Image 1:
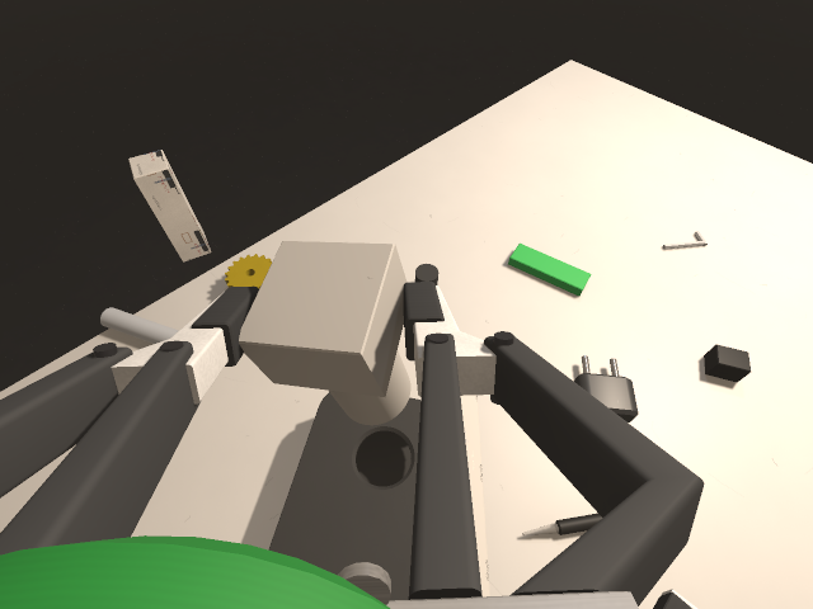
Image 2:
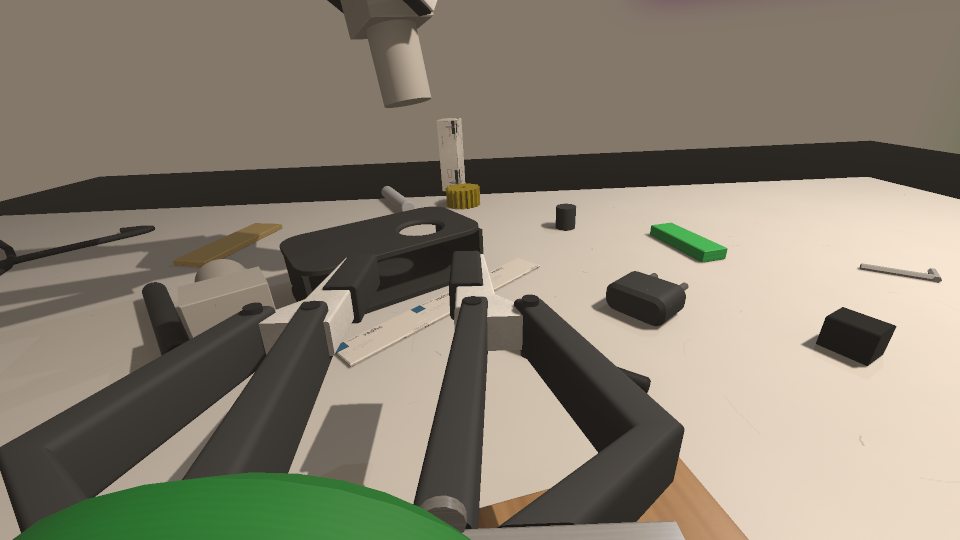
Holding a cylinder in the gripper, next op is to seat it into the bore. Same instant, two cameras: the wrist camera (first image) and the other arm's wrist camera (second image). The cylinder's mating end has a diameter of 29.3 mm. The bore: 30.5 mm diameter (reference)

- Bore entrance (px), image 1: (383, 456)
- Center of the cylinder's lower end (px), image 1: (375, 390)
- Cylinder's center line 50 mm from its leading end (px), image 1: (336, 324)
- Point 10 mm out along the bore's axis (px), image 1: (382, 450)
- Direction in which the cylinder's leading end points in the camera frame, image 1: [0.19, 0.57, 0.80]
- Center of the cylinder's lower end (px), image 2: (408, 102)
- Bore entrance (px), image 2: (420, 227)
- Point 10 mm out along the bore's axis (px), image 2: (418, 213)
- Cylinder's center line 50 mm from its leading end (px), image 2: (387, 10)
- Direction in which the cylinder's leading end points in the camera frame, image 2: [0.19, 0.93, 0.30]
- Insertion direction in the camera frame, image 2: [0.05, 0.90, 0.43]
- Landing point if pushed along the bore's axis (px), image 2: (422, 226)
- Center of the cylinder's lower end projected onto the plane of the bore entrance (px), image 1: (383, 453)

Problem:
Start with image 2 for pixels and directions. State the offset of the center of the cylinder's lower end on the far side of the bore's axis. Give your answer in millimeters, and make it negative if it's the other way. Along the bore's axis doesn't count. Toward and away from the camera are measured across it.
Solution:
+1.0

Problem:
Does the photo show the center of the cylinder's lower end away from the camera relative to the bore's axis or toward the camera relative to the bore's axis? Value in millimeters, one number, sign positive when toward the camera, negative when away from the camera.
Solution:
-1.0

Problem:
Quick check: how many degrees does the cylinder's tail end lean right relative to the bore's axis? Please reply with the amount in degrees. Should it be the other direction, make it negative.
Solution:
-7

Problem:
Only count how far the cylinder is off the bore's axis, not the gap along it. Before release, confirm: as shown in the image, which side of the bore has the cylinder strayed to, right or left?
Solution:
Right

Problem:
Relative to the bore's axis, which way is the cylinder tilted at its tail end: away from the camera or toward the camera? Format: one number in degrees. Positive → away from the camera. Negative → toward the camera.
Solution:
+9
